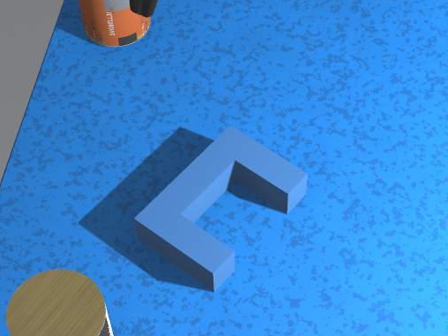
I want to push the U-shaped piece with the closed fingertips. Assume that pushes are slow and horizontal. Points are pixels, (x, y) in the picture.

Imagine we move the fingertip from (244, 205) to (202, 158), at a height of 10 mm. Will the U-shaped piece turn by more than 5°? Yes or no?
Yes
